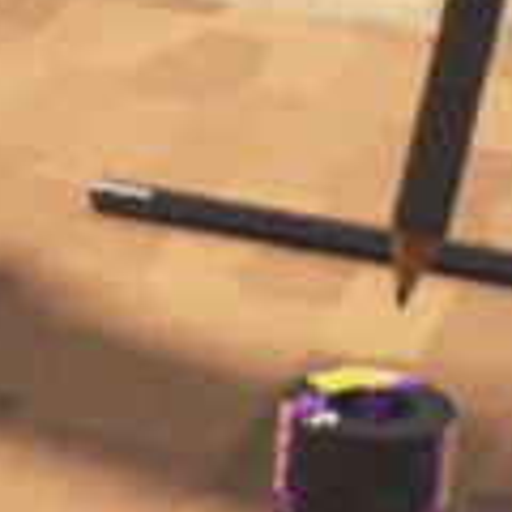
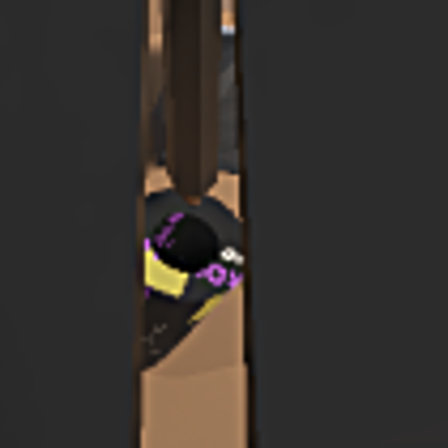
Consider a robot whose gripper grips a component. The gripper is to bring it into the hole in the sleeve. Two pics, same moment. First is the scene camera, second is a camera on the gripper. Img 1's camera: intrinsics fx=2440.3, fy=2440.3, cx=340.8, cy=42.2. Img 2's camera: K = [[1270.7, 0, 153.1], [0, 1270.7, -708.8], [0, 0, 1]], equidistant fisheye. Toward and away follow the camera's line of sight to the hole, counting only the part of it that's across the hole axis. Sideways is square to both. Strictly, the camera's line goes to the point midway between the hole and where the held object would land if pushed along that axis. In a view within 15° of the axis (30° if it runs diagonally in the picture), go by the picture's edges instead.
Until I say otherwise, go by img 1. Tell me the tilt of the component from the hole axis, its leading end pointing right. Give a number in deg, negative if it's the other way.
-8

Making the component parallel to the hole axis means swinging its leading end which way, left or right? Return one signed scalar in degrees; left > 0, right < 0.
-8

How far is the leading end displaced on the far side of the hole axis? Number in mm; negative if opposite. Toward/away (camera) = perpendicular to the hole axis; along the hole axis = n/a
1.6

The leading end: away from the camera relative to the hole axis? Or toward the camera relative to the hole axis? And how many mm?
Away, 1.6 mm

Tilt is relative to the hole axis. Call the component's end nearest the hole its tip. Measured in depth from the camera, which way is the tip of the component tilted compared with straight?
Toward the camera
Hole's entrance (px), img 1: [370, 403]
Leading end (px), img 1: [399, 310]
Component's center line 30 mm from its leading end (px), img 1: [456, 77]
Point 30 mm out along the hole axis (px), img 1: [392, 176]
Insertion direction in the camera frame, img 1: [-0.09, 0.96, 0.25]
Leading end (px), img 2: [192, 205]
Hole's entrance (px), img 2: [185, 243]
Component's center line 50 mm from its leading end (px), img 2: [191, 42]
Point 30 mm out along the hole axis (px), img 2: [245, 166]
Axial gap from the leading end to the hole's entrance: 12.2 mm
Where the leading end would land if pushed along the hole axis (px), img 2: [170, 234]
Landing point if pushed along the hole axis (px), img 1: [389, 400]
